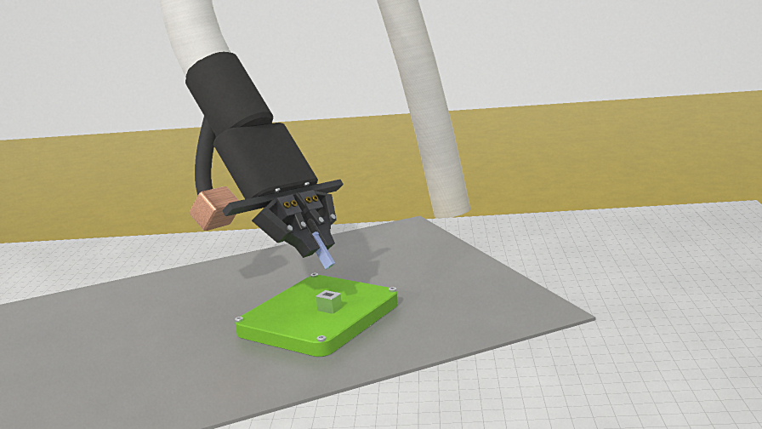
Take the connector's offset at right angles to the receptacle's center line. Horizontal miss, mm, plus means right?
4.0 mm
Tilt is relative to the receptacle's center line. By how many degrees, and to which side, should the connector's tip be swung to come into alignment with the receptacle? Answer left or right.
25 degrees, left
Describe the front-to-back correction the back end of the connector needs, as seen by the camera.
Leaning toward the camera
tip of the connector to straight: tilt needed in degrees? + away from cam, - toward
+34°
